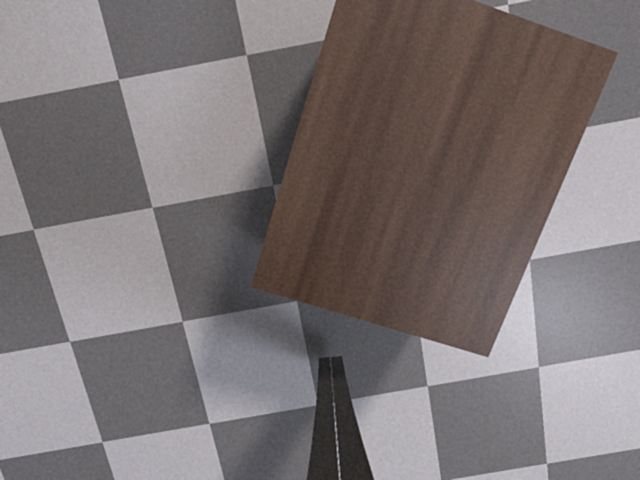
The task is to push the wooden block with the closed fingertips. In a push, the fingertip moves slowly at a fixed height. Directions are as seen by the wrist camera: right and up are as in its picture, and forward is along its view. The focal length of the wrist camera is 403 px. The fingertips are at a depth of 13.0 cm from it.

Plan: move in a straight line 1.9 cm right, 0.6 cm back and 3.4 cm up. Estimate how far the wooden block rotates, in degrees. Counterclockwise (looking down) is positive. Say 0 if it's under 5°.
10
